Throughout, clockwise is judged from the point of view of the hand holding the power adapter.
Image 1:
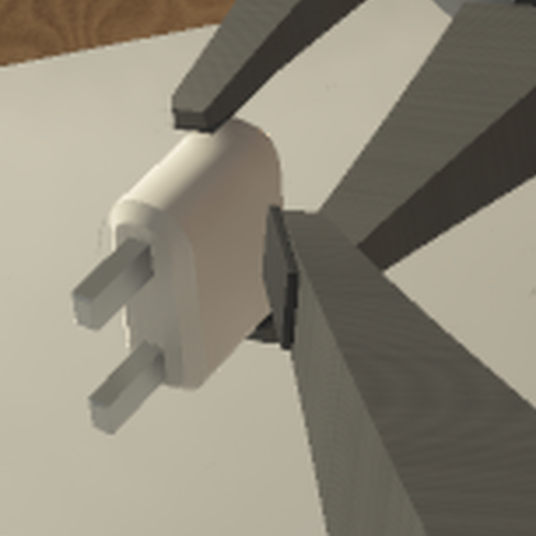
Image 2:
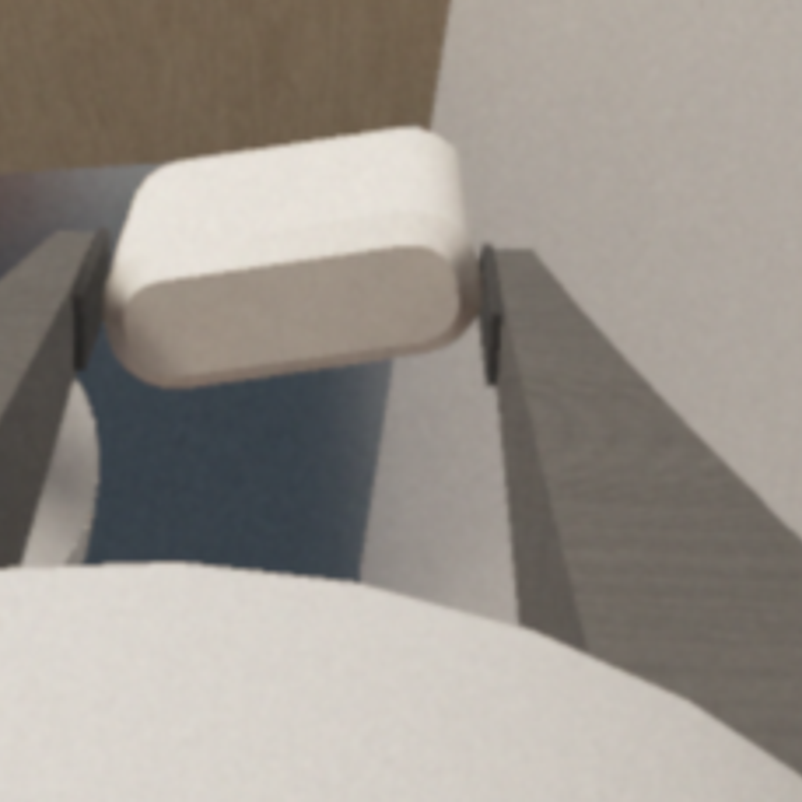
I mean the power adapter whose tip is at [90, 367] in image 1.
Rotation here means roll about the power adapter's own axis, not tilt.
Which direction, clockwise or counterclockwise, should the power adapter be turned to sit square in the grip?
clockwise
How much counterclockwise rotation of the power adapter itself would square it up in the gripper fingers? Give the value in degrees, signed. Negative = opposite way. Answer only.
-11
